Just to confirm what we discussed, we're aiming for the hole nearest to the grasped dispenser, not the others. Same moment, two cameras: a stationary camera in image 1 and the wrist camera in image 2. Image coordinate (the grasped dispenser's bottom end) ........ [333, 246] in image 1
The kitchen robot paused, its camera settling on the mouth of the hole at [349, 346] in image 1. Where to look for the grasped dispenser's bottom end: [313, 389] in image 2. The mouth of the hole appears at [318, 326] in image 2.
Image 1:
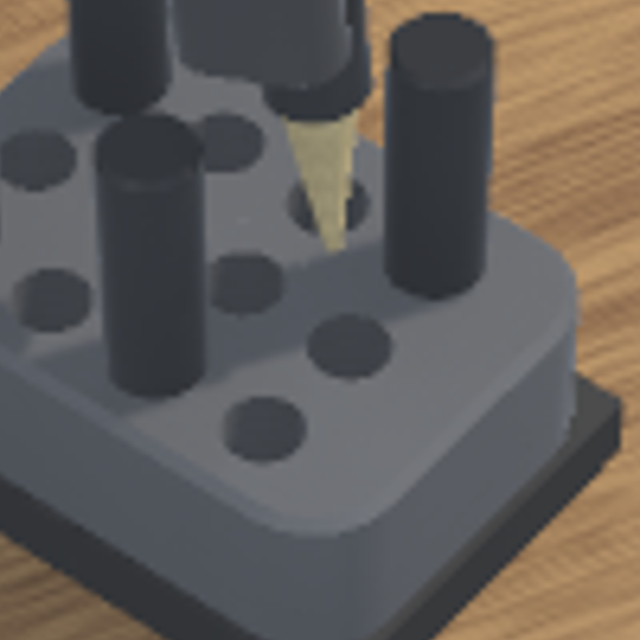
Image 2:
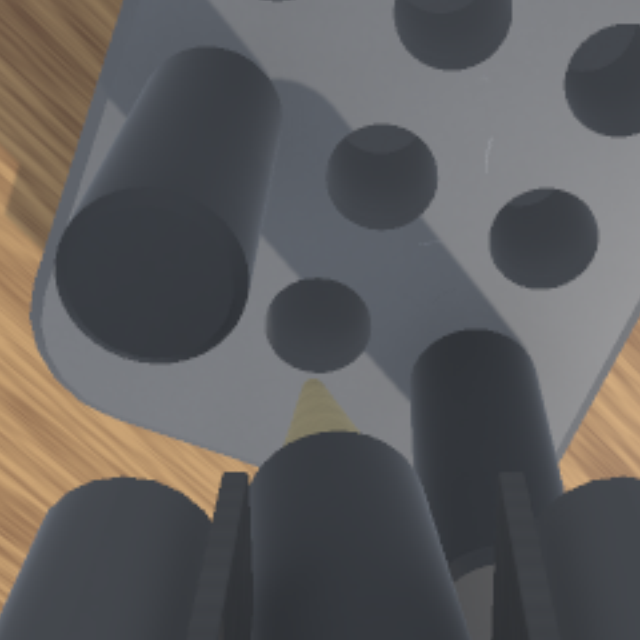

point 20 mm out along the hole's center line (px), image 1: [351, 237]
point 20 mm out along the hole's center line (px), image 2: [309, 426]
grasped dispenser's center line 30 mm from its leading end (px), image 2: [341, 555]
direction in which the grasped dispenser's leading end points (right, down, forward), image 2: [-0.11, -0.33, 0.94]
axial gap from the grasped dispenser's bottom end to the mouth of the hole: 17.3 mm
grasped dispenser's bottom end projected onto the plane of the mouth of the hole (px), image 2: [320, 305]
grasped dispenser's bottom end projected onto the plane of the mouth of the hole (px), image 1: [332, 341]

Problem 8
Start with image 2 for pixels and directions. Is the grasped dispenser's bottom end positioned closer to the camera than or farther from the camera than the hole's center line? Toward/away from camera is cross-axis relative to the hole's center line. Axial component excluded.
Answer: closer

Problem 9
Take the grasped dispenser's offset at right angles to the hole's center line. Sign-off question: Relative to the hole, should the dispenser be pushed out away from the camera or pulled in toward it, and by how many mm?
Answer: Out away from the camera, 2.4 mm

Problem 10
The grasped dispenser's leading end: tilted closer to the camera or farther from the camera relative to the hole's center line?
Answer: farther

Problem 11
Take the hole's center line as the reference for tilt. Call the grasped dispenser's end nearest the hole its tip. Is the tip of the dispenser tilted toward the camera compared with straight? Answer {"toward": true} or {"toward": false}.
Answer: {"toward": false}

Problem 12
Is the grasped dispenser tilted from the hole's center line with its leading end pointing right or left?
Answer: left

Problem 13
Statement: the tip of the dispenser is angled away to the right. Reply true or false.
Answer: false
